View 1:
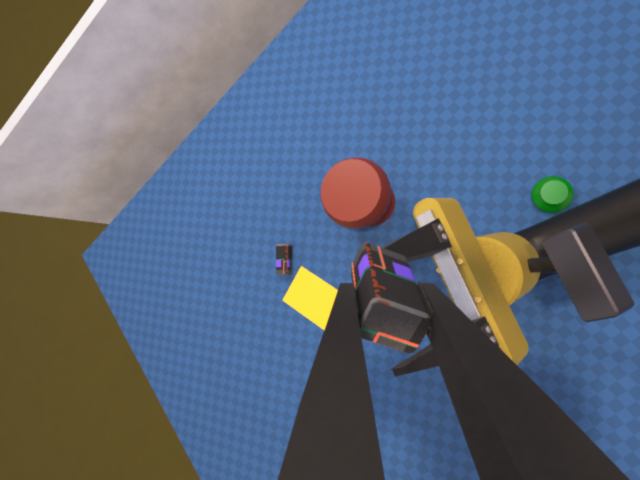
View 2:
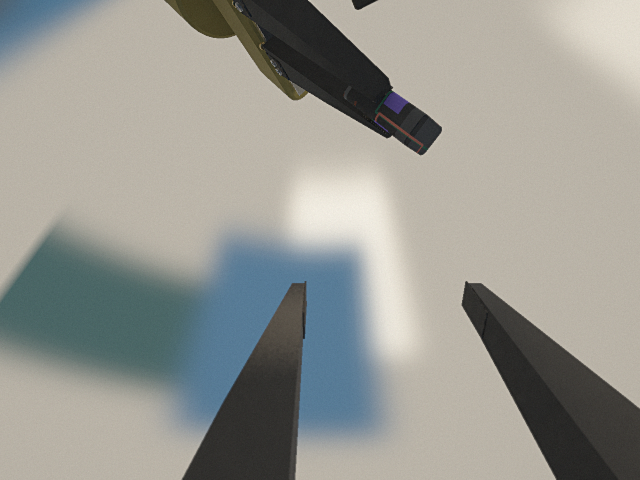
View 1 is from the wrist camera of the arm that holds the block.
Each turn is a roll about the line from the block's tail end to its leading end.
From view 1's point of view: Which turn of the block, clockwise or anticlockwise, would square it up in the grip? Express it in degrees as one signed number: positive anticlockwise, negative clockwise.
21
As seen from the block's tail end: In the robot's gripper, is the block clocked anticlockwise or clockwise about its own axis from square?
clockwise
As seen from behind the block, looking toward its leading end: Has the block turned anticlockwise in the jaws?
no
